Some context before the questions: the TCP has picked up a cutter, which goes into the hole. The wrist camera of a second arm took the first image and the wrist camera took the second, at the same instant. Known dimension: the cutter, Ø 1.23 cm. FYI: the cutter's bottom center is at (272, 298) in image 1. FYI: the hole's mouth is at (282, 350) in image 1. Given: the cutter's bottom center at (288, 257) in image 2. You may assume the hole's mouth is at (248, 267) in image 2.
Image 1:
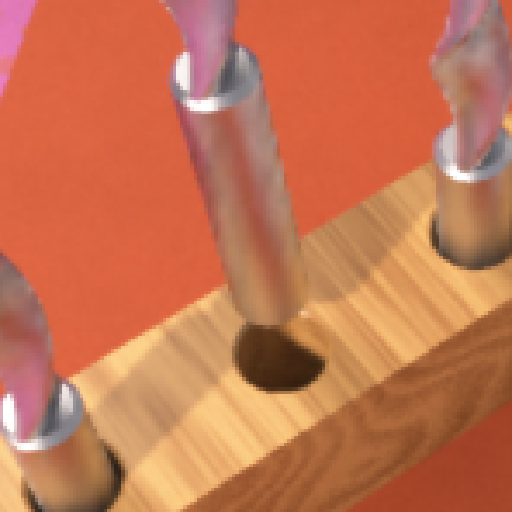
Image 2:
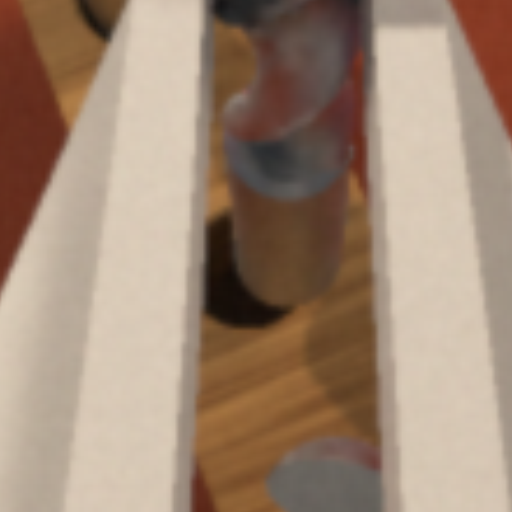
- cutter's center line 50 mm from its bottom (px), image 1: (216, 81)
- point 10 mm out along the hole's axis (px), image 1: (275, 317)

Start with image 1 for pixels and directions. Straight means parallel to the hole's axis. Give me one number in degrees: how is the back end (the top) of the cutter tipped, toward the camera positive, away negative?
-3°

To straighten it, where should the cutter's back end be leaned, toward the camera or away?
It should be leaned toward the camera.
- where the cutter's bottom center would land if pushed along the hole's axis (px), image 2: (292, 269)
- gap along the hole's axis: 7.4 mm

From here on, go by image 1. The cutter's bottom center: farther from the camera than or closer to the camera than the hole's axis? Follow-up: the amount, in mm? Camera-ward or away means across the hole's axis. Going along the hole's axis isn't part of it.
farther, 5.3 mm

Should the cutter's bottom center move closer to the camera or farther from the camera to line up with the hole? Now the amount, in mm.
closer, 5.3 mm

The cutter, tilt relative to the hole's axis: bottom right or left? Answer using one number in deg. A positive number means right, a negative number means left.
1
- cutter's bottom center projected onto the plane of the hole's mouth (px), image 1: (277, 322)
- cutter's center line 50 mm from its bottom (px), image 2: (288, 139)
